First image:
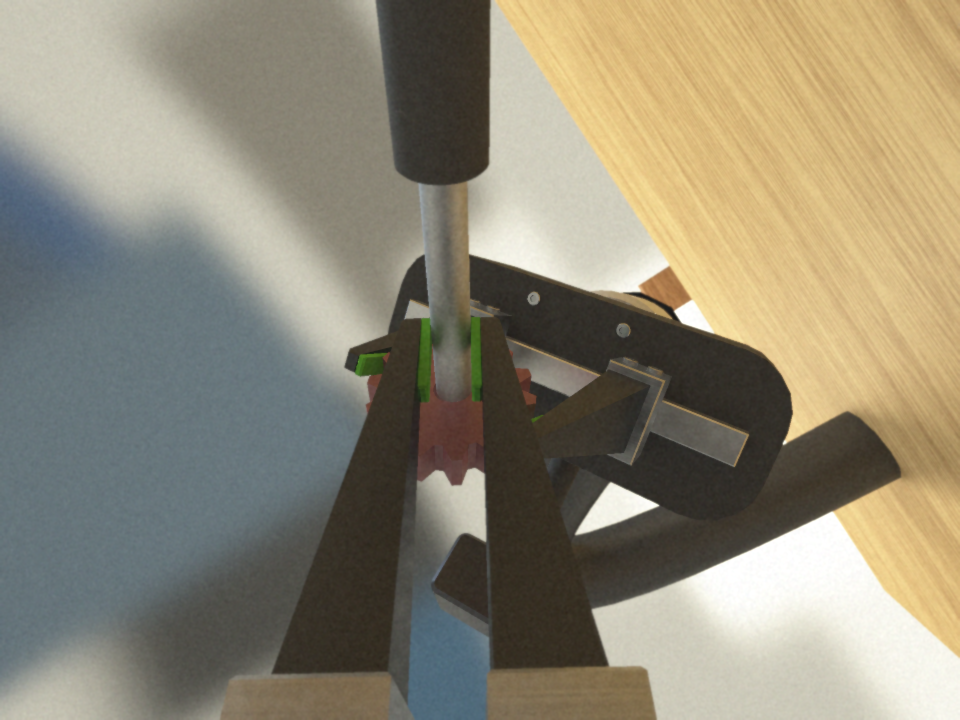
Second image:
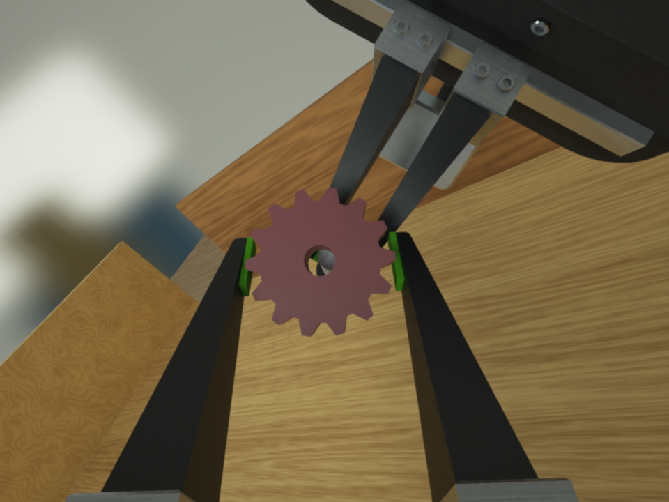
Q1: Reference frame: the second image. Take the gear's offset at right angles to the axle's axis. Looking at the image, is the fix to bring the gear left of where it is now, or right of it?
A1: The fix is to bring it right.
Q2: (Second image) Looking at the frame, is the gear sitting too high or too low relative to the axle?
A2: Too low
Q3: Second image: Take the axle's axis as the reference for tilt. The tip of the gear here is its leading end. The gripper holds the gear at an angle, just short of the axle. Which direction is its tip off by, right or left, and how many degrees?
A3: Right, 3 degrees
